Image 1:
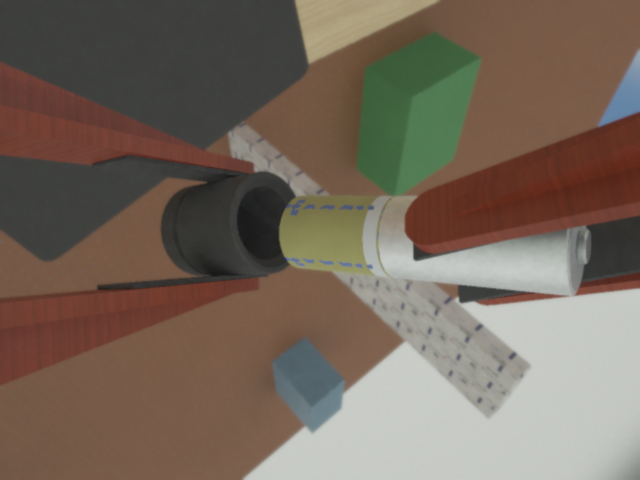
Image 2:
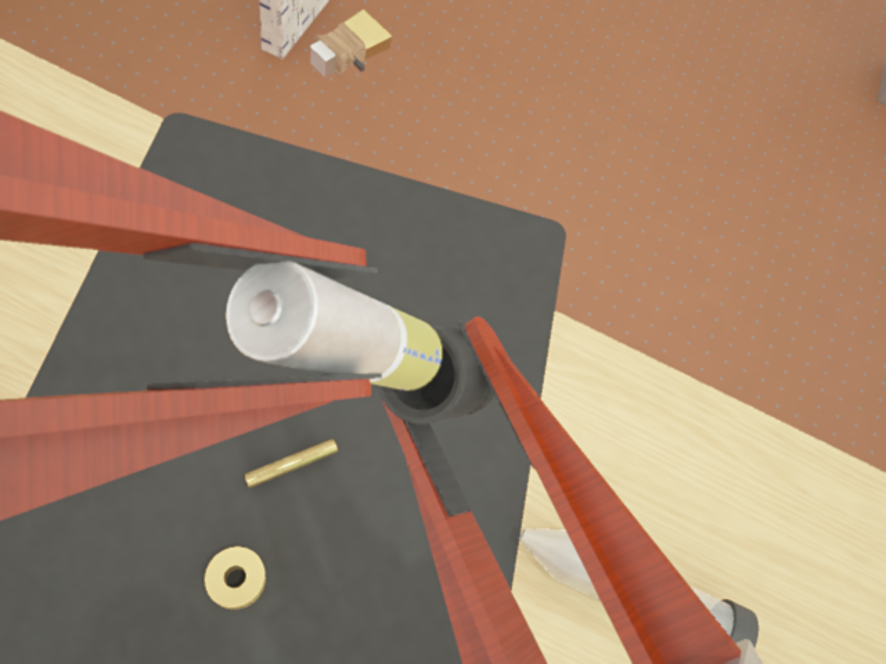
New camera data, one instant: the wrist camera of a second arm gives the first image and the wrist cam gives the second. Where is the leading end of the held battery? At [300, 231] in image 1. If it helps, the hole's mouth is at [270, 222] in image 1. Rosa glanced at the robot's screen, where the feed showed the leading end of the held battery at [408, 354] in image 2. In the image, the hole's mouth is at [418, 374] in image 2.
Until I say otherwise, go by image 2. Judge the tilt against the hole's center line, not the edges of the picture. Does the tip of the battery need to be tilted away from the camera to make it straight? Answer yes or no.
no
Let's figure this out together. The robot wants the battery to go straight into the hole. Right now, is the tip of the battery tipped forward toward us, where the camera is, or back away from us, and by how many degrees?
Back away from us, 4 degrees.
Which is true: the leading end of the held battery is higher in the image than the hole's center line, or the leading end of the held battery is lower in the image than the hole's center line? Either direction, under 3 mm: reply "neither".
higher
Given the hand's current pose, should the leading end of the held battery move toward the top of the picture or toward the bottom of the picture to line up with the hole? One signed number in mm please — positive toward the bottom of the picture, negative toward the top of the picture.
+4
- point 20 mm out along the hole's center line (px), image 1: [351, 212]
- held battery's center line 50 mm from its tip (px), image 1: [578, 246]
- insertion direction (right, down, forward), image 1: [-0.77, 0.06, 0.64]
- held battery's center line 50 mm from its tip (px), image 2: [269, 309]
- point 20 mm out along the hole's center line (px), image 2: [371, 377]
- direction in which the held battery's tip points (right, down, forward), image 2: [0.34, 0.15, 0.93]
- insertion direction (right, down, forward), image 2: [0.39, 0.03, 0.92]
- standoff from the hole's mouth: 5 mm
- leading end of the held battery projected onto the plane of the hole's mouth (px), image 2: [419, 354]
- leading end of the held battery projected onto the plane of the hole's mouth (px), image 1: [283, 233]
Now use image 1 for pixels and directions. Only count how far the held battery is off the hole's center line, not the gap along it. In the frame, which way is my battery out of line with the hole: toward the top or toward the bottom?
bottom
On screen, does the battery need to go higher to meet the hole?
Yes
